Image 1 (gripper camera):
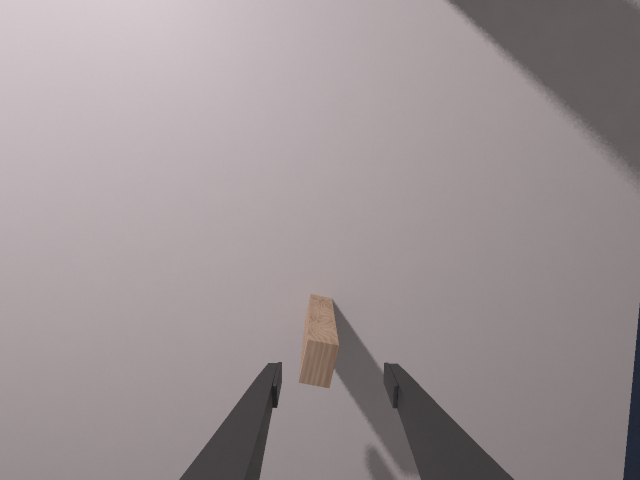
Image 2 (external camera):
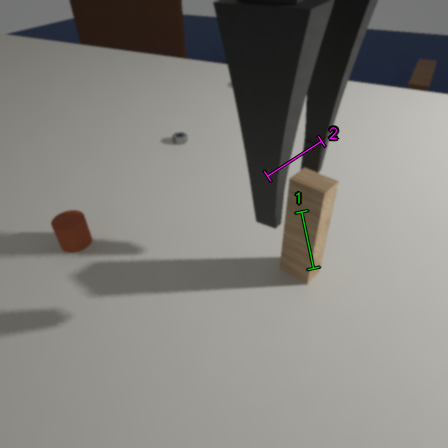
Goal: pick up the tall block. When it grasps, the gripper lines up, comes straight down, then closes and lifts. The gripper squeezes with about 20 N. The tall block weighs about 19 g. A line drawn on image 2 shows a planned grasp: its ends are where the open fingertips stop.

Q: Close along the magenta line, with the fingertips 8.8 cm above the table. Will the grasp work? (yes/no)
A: no
